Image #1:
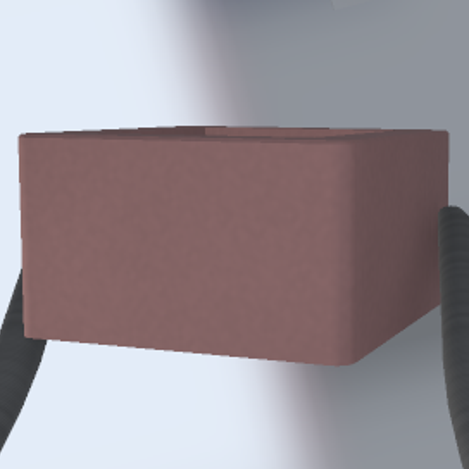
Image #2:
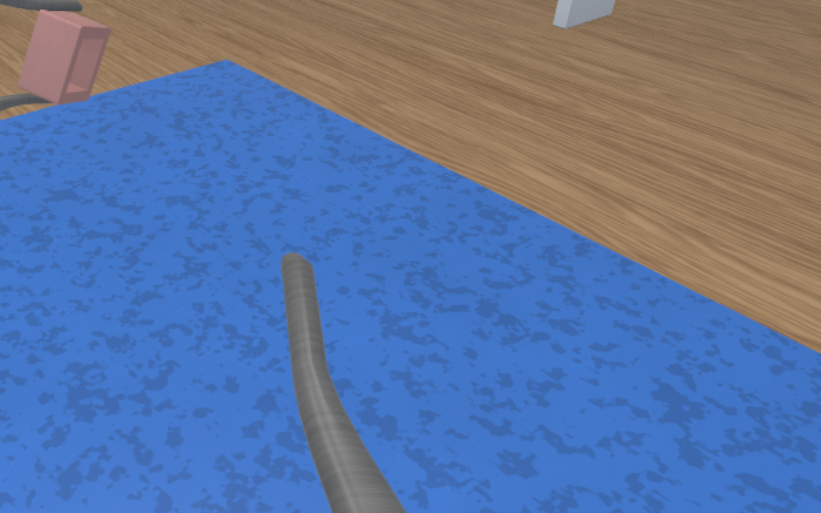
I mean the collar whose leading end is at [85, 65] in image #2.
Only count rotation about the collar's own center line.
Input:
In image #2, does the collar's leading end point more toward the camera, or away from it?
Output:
toward
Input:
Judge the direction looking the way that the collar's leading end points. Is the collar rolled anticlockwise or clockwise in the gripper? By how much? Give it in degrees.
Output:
18° anticlockwise
